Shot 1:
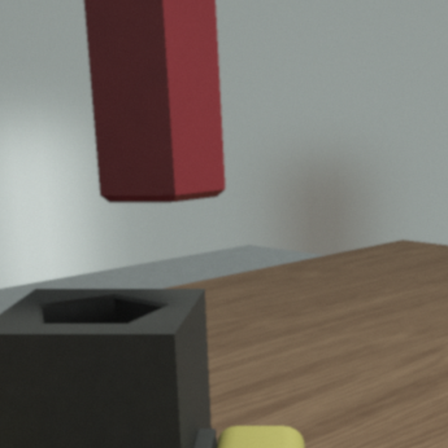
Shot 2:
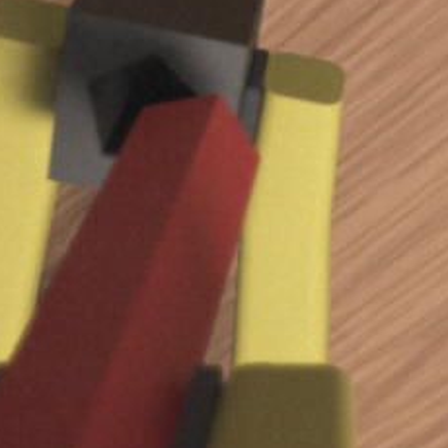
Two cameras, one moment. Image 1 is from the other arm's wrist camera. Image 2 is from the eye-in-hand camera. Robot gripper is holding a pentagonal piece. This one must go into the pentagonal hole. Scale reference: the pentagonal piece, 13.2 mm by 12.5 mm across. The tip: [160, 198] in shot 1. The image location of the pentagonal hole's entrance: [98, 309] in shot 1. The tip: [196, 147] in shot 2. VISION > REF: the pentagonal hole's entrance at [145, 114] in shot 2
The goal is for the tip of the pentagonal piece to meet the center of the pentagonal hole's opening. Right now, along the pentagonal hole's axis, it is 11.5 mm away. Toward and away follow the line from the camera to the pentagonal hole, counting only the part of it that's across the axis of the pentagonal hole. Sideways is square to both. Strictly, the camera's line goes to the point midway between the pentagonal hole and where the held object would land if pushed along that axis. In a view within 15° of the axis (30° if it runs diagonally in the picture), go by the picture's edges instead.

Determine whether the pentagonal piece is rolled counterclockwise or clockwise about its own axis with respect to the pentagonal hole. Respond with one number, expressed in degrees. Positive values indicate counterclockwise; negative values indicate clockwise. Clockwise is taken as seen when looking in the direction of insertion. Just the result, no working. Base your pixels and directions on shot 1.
-12
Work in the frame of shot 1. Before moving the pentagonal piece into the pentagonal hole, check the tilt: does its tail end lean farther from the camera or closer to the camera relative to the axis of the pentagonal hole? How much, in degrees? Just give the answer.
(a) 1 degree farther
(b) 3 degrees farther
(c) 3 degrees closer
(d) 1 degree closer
b
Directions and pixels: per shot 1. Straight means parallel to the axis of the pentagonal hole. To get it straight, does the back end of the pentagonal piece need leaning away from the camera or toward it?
Toward the camera
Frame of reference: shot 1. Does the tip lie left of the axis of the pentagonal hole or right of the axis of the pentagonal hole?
Right
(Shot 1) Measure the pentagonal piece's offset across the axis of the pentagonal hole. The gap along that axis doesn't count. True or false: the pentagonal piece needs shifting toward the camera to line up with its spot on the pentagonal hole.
True
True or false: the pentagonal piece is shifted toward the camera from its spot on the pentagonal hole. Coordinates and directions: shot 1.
False
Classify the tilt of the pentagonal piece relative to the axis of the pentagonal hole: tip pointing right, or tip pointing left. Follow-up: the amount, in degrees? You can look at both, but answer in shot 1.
0 degrees
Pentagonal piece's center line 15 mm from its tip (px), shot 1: [149, 50]
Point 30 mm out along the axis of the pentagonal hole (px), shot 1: [75, 12]
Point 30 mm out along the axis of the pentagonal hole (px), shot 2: [98, 227]
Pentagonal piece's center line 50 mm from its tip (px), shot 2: [109, 362]
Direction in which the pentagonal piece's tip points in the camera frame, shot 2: [-0.02, -0.42, 0.91]
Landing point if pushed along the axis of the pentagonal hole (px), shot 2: [208, 108]
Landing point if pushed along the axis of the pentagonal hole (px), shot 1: [166, 304]
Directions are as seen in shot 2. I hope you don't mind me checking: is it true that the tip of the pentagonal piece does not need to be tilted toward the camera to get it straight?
No
